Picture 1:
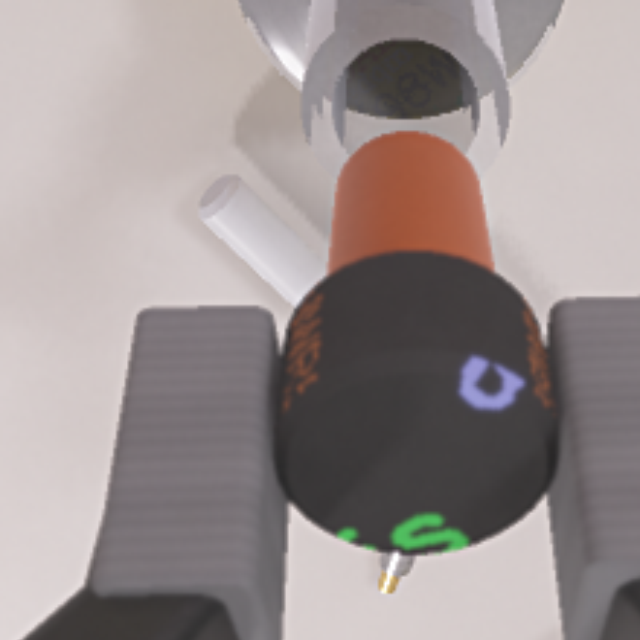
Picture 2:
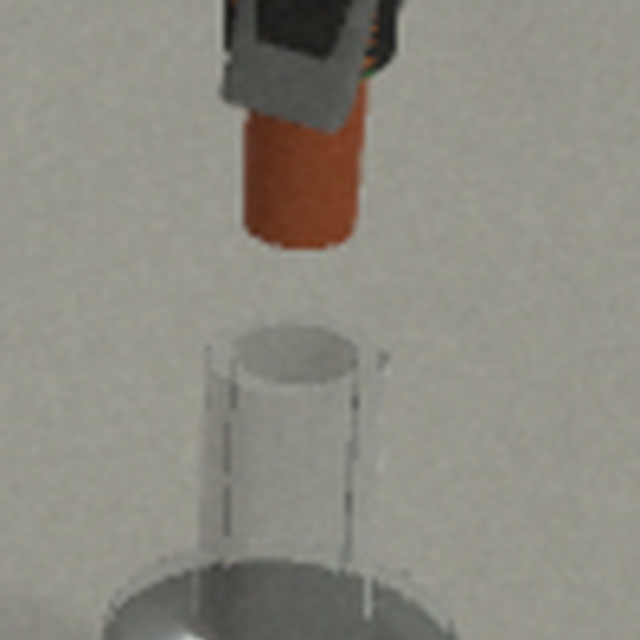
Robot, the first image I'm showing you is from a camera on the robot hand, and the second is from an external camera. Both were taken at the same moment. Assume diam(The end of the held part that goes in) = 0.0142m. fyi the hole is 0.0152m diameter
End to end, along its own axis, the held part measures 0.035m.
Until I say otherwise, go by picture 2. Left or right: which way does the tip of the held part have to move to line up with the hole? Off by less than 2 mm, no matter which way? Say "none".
none
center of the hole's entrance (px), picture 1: (406, 114)
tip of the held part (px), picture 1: (408, 200)
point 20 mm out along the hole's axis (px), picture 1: (409, 222)
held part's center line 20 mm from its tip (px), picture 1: (413, 338)
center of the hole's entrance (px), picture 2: (296, 354)
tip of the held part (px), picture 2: (299, 224)
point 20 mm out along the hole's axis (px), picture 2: (304, 202)
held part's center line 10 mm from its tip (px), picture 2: (303, 147)
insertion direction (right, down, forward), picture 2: [-0.03, 0.93, 0.37]
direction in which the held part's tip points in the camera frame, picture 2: [-0.03, 0.93, 0.37]
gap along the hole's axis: 17.2 mm
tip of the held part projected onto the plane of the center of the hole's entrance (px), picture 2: (292, 353)
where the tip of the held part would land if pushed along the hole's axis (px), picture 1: (405, 109)
